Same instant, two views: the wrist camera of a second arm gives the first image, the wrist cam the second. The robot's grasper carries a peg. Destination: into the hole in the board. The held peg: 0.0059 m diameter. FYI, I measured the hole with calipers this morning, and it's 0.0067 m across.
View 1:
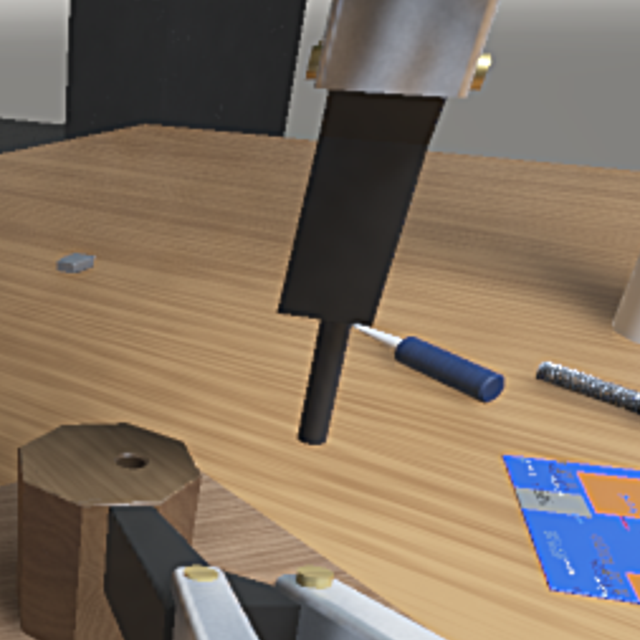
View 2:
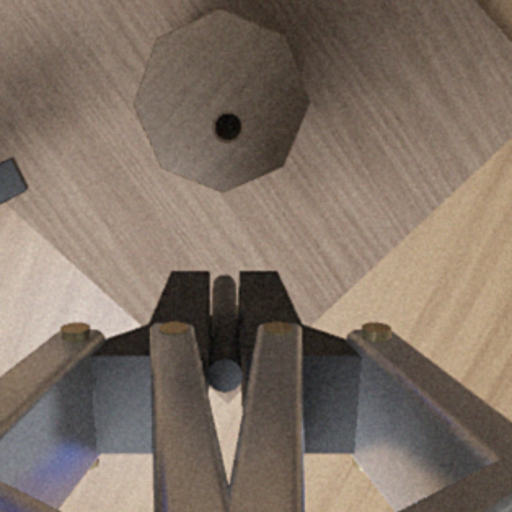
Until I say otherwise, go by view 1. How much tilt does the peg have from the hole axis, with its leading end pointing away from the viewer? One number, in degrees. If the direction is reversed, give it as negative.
-1

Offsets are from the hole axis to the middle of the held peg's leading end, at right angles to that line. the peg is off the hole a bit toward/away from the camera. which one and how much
toward, 3.9 mm

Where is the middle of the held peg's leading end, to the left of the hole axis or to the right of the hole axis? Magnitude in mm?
Right, 37.6 mm

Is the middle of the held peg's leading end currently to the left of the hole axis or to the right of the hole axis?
Right

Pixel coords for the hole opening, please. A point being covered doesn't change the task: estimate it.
[131, 460]

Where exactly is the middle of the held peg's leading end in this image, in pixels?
[311, 438]

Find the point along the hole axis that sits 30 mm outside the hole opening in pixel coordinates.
[143, 336]

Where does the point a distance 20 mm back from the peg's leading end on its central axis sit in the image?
[330, 347]

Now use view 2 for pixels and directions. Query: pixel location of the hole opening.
[228, 126]

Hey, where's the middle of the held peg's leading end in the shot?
[224, 285]

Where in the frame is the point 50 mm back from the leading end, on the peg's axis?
[224, 352]

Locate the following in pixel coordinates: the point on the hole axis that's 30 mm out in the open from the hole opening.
[227, 134]

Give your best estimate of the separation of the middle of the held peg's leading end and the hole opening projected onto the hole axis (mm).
12.1 mm

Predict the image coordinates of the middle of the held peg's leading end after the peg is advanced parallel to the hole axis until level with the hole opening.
[225, 274]

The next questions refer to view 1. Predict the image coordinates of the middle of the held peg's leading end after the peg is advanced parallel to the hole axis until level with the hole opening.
[300, 488]
